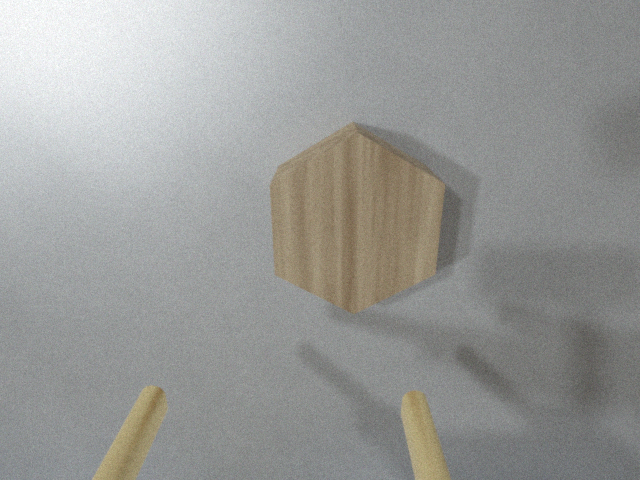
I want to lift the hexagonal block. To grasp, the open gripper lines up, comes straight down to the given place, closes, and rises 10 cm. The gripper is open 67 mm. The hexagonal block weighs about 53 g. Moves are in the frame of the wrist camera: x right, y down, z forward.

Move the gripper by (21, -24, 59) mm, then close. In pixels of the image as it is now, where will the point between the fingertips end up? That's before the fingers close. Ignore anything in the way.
(344, 292)

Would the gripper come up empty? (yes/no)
yes

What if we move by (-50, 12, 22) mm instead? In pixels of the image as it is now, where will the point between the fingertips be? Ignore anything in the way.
(143, 412)

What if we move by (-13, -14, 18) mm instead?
(249, 338)
